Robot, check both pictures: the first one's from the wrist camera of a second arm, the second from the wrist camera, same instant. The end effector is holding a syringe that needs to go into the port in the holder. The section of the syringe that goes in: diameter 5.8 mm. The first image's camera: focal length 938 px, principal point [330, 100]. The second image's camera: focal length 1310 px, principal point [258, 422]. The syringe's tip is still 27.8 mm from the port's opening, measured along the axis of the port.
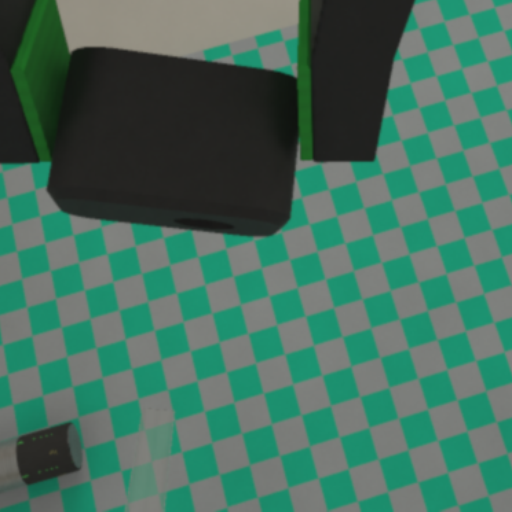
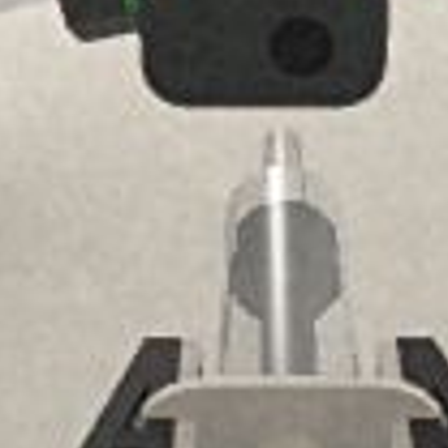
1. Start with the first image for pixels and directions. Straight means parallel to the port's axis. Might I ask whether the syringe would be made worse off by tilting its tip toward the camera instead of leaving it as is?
No

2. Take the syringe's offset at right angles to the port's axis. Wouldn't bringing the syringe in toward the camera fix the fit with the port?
Yes

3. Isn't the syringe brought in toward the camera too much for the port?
No
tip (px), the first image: [158, 409]
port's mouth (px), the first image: [204, 224]
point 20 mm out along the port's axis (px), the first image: [187, 357]
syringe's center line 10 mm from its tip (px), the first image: [148, 482]
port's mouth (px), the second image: [301, 47]
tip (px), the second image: [282, 144]
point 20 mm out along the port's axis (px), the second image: [305, 106]
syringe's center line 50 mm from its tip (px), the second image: [288, 348]
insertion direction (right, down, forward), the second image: [0.00, -0.62, 0.78]
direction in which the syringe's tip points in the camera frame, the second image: [0.00, -0.58, 0.82]
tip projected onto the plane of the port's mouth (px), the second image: [279, 58]
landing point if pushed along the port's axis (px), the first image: [184, 223]

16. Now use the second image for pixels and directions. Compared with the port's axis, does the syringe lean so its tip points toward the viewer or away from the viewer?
away

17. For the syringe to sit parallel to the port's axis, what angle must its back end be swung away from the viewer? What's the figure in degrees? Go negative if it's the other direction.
3
